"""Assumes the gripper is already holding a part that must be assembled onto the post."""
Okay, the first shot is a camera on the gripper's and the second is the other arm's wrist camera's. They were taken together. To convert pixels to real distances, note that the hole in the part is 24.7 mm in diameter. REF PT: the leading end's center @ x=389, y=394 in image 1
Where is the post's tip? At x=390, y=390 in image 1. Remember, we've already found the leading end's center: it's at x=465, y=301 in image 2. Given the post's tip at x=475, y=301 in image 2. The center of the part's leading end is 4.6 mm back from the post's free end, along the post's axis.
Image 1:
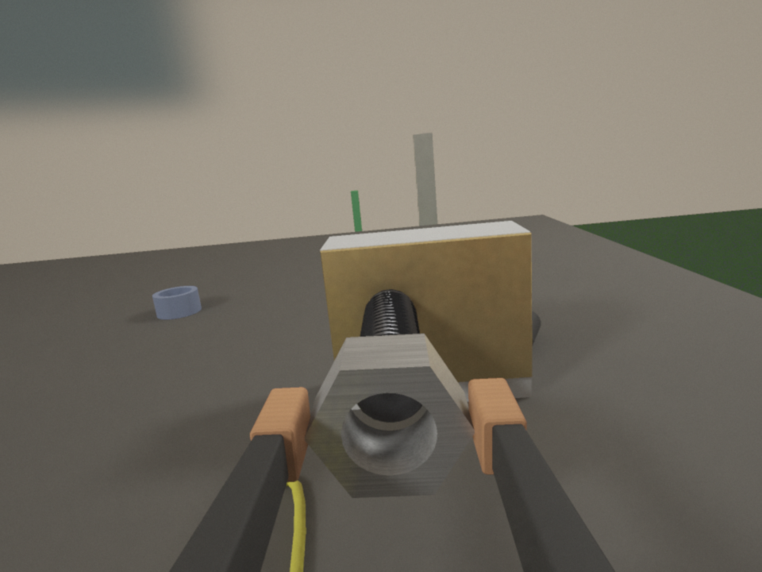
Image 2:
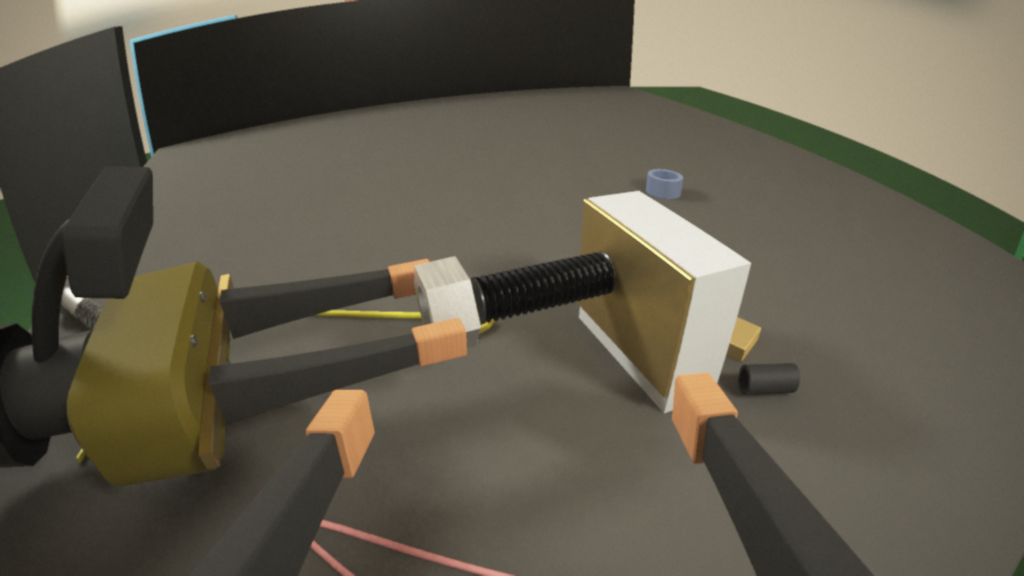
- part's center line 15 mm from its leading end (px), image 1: x=389, y=423
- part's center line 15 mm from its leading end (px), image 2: x=435, y=308
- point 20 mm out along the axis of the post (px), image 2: x=435, y=310
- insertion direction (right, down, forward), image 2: [0.93, -0.20, 0.32]
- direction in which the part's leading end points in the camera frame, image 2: [0.92, -0.23, 0.30]
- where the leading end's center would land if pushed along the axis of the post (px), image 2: x=474, y=299
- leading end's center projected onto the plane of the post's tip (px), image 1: x=389, y=387
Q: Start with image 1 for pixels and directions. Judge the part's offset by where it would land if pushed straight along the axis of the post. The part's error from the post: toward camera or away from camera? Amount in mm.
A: Toward camera, 1.1 mm.
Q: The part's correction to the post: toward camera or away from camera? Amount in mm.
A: Away from camera, 1.1 mm.
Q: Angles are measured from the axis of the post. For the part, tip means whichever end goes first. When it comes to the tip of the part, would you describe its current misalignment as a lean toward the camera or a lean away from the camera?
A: Toward
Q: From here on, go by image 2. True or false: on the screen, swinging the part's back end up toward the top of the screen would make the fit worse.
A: False
